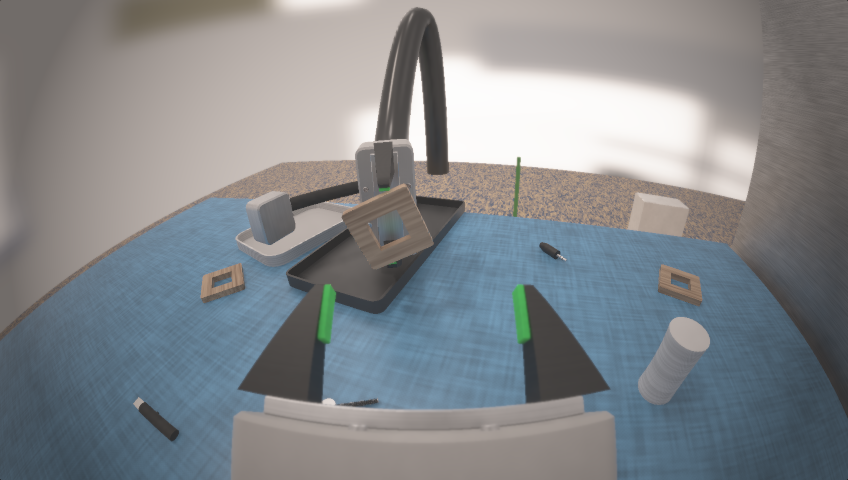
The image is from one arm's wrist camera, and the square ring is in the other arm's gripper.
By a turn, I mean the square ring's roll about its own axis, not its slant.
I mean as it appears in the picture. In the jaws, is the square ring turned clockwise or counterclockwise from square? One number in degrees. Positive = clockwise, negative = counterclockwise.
-21

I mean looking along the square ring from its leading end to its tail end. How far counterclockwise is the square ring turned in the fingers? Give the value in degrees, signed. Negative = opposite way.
+21

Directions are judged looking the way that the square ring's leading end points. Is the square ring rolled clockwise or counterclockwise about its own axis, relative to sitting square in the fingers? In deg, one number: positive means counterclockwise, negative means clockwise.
-21
